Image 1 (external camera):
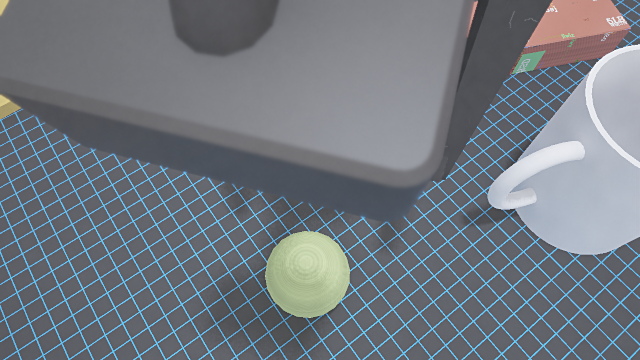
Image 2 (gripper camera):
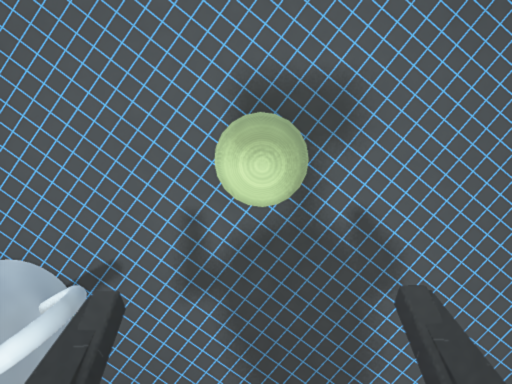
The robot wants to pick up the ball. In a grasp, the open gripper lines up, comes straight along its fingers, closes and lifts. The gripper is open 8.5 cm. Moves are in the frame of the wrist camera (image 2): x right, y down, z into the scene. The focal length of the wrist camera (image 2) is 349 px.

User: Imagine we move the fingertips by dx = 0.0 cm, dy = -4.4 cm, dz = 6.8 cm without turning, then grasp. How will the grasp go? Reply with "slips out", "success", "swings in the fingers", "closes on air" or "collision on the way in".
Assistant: success
